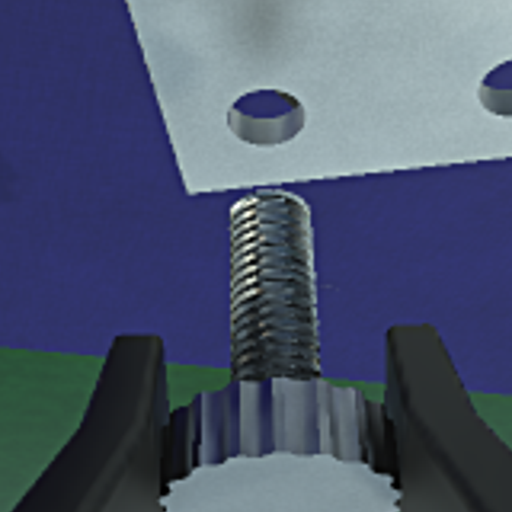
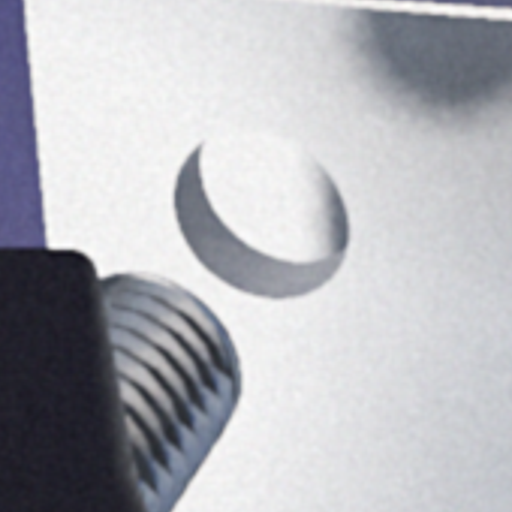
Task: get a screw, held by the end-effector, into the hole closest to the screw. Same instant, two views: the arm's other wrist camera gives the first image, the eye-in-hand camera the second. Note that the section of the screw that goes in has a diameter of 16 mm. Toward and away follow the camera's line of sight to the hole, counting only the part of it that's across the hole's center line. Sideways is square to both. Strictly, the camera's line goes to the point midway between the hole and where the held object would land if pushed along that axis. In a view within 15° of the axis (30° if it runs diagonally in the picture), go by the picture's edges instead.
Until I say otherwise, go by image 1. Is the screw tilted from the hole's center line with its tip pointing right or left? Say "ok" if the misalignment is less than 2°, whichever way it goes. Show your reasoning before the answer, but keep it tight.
Tip at (269, 214)
50 mm back along its center line: (278, 451)
If it were straight, that would be at (278, 451)
The difference has a component of 0.0 px left
At about 6.12 px/mm, that's 0.0 / 6.12 = 0.0 mm
Its back end leans asin(0.0 / 50) = 0° that way
=> ok
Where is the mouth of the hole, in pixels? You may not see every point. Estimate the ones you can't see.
(266, 118)
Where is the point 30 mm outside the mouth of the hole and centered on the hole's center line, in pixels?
(270, 231)
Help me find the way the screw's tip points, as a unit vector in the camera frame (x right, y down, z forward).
[-0.02, -0.80, 0.60]
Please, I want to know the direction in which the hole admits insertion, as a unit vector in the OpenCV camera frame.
[-0.02, -0.80, 0.60]
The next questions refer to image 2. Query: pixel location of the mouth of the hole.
(259, 215)
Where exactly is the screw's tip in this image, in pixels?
(152, 356)
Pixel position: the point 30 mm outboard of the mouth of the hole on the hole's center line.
(133, 385)
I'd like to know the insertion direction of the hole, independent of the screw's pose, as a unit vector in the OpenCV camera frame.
[0.46, -0.27, 0.85]
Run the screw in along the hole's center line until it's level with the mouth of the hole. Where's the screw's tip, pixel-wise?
(258, 215)
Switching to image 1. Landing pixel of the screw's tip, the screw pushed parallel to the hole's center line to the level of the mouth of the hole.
(266, 118)
